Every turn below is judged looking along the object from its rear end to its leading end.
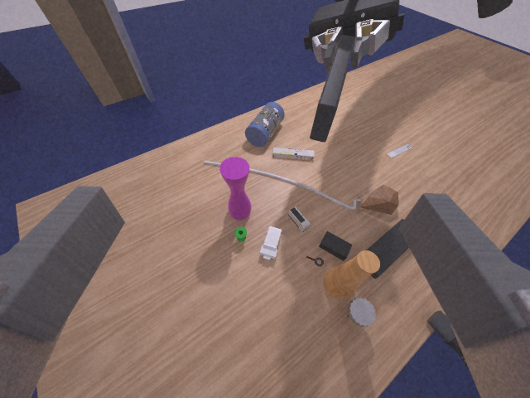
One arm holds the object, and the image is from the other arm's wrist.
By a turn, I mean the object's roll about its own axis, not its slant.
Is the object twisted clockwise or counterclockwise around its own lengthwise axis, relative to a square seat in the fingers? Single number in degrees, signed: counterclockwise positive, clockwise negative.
+19.9
